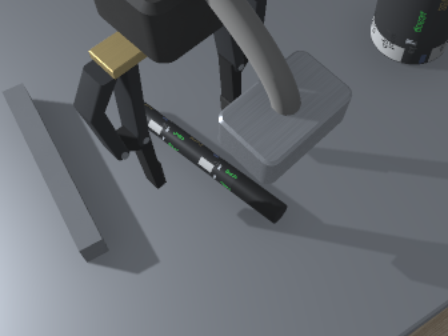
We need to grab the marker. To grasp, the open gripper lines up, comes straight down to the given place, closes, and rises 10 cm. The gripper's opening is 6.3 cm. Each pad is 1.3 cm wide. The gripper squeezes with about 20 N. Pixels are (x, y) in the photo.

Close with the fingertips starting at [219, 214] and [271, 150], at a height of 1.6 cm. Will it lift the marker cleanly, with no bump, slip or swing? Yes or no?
No
